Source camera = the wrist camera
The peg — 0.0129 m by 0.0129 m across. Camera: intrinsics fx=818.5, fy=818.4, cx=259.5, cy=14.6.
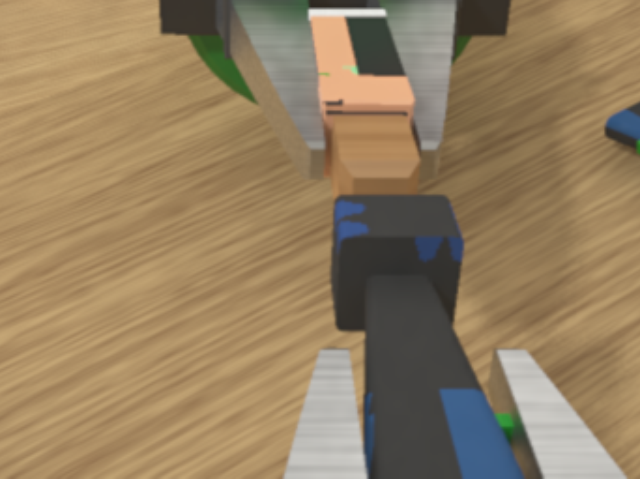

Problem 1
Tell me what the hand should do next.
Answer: It's lined up and straight, so guide it straight on.
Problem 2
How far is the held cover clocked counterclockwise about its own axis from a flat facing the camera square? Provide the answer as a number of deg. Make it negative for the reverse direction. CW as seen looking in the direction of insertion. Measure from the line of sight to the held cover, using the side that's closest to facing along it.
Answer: -13.8
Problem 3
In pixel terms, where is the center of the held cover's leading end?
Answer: [388, 239]
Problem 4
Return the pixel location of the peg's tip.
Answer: [379, 200]
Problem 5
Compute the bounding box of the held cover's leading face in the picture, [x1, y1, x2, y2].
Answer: [329, 193, 449, 284]
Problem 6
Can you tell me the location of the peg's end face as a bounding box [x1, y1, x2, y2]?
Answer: [350, 177, 409, 222]
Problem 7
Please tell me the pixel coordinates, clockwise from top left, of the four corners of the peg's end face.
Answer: [353, 177], [409, 177], [404, 222], [350, 222]
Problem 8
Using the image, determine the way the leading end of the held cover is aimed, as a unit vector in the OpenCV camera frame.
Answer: [0.00, -0.40, 0.92]
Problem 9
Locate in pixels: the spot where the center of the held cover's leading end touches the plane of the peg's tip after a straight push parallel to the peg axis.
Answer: [379, 200]
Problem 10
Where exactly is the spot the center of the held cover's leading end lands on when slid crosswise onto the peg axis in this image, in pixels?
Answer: [388, 239]
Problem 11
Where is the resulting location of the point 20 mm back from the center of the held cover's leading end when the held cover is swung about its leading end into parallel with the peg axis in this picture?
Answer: [410, 341]
